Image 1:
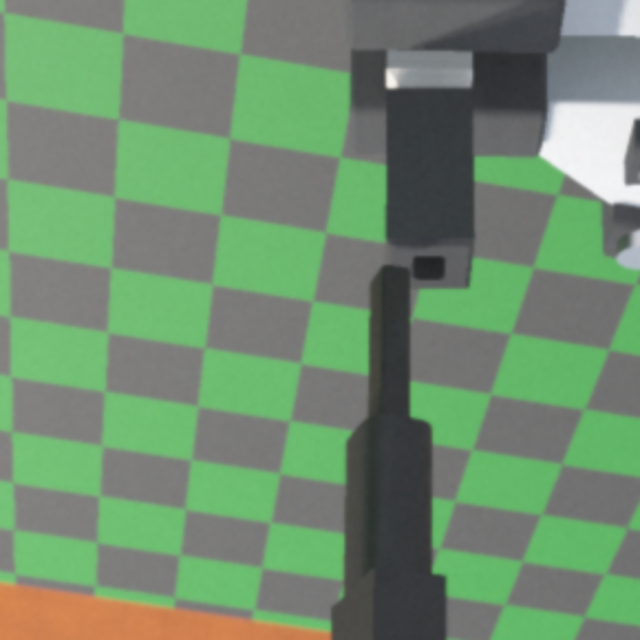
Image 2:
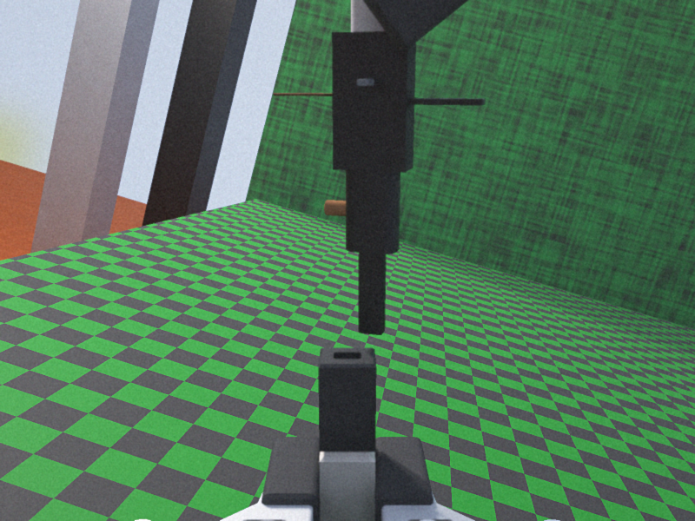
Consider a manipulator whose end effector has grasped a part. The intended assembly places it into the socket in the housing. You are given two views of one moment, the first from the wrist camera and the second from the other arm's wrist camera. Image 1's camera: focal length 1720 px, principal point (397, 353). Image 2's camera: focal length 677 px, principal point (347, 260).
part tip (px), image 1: (389, 276)
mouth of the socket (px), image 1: (428, 268)
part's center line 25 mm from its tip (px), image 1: (386, 615)
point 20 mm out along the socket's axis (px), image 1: (429, 524)
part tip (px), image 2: (371, 331)
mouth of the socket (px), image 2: (347, 355)
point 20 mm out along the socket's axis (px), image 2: (347, 215)
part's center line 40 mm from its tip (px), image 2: (374, 39)
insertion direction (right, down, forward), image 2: [0.00, 0.97, 0.26]
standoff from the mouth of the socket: 2 mm
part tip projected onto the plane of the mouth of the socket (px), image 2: (371, 347)
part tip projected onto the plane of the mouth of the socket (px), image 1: (390, 245)
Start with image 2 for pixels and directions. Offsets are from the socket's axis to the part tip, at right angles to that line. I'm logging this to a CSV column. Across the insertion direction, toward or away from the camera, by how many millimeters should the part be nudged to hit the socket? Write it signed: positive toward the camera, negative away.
3
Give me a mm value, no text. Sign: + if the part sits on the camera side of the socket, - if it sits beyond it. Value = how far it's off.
-3
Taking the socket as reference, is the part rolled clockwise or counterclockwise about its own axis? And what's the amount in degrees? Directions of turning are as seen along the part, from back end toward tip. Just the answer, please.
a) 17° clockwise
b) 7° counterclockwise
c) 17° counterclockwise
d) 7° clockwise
a
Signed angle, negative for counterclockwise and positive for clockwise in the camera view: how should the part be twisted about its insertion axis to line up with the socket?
-17°
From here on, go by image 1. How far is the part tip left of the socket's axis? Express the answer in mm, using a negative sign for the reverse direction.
3
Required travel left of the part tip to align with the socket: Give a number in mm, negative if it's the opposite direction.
-3
